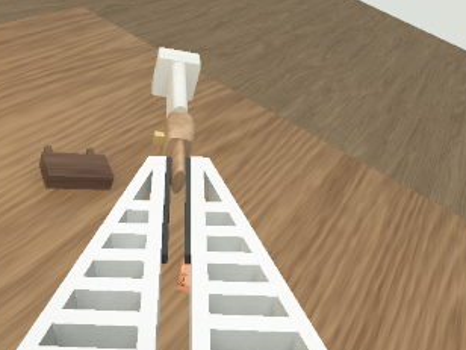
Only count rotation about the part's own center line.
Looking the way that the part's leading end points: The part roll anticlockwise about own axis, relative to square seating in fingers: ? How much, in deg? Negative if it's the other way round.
-11.0

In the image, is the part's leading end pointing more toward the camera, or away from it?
Away
